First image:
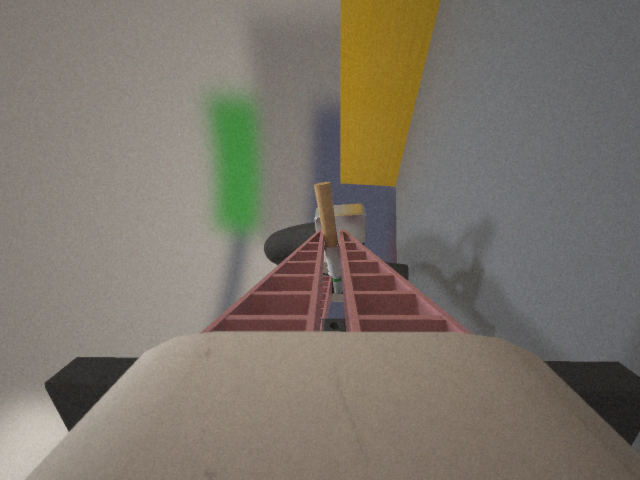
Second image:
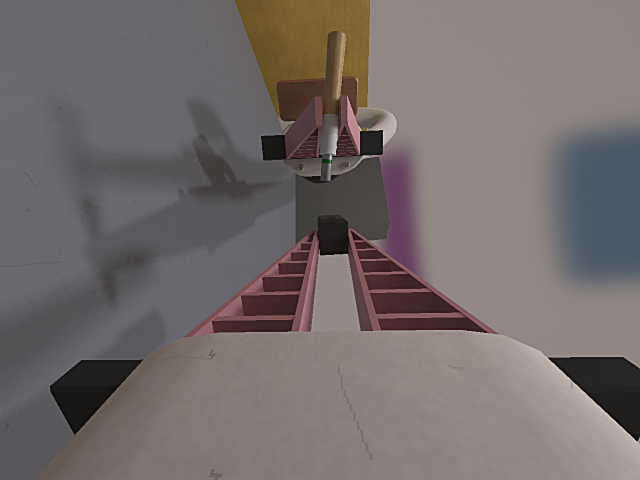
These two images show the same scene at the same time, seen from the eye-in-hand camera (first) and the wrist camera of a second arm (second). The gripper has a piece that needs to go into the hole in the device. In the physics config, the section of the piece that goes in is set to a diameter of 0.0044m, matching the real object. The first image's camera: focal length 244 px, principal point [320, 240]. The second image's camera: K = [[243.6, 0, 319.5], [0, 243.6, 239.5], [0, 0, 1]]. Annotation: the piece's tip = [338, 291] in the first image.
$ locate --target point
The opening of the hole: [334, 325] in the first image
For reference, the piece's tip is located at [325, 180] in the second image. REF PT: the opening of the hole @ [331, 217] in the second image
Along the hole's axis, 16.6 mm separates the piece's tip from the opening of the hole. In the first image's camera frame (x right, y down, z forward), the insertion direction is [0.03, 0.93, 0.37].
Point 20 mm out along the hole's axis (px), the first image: [334, 292]
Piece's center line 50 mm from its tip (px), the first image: [323, 194]
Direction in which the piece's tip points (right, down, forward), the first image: [0.16, 0.92, 0.35]
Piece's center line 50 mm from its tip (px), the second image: [335, 50]
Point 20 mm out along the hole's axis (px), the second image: [329, 173]
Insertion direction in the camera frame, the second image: [0.05, 0.98, 0.18]
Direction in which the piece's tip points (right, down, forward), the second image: [-0.08, 0.98, 0.18]
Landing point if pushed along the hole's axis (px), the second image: [327, 219]
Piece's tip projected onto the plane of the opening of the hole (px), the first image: [338, 318]
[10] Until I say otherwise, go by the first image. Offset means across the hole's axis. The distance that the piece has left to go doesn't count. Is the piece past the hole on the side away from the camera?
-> Yes
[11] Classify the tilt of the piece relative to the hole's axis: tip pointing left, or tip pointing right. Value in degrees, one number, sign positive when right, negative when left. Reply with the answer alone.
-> 7
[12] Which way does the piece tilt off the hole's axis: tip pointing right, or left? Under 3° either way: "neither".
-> Right
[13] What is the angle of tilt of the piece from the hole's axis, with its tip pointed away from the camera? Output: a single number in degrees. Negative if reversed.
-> 0
